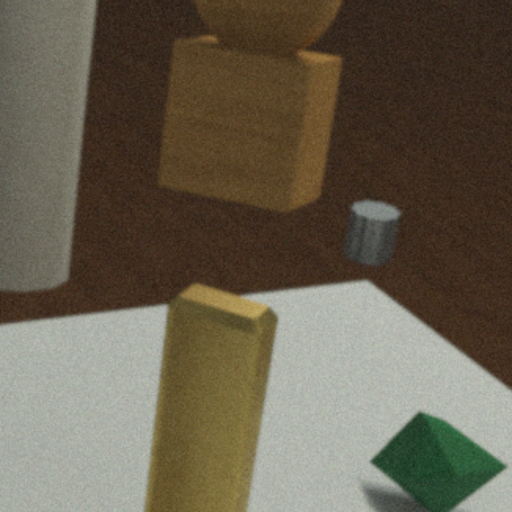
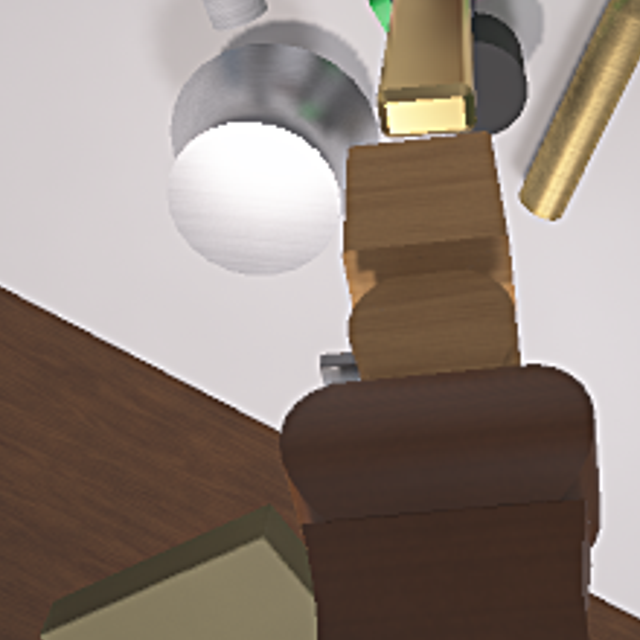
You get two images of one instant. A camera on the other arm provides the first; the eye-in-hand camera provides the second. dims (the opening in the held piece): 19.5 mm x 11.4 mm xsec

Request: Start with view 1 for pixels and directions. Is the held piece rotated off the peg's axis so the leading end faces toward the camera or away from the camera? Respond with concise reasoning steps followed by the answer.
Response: If it were straight, the held piece would be seen about 69° from end-on
It's seen about 79° from end-on
Its back end leans 79 - 69 = 10° away from the camera, so its leading end points toward the camera
Answer: toward
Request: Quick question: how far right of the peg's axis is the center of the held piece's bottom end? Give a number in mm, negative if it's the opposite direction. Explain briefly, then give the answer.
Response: Leading end at [238, 191], peg at [224, 300]
Gap along the axis ≈ 20.7 mm
Pushed straight on, it lands at [223, 300]
Its miss has a component of 1.0 px left
Scale that way ≈ 5.6 px/mm
Offset = 1.0 / 5.6 = 0.2 mm
Answer: -0.2
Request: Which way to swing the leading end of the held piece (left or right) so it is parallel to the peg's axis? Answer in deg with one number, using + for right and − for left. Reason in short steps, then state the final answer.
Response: Leading end at [238, 191]
20 mm back along its center line: [255, 72]
If it were straight, that would be at [254, 76]
The difference has a component of 0.1 px right
At about 6.08 px/mm, that's 0.1 / 6.08 = 0.0 mm
Its back end leans asin(0.0 / 20) = 0° that way
Answer: 0
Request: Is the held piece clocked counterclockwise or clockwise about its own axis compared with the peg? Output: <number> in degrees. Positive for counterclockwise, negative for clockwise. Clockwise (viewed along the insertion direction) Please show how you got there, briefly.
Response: Across its leading end, its midline runs from [174, 178] to [305, 205]
Matched to the peg, that would run from [174, 178] to [305, 205]
So it's rolled about 0°
Answer: 0
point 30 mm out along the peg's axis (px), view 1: [247, 139]
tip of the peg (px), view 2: [426, 116]
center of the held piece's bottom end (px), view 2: [423, 175]
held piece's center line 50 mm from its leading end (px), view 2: [442, 453]
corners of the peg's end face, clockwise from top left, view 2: [385, 103], [462, 97], [466, 128], [390, 134]
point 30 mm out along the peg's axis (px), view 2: [421, 208]
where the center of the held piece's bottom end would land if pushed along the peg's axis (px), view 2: [426, 115]
